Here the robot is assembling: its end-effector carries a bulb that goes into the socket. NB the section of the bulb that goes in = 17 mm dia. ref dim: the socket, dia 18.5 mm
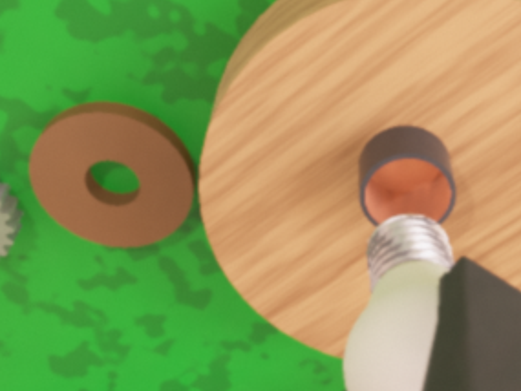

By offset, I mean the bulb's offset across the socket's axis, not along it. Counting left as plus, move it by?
-1.3 mm
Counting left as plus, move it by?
-1.3 mm
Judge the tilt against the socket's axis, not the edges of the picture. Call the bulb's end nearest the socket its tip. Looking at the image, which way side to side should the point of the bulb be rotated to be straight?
Right
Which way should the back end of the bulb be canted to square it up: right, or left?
It should be canted left.
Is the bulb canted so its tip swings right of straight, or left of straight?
Left
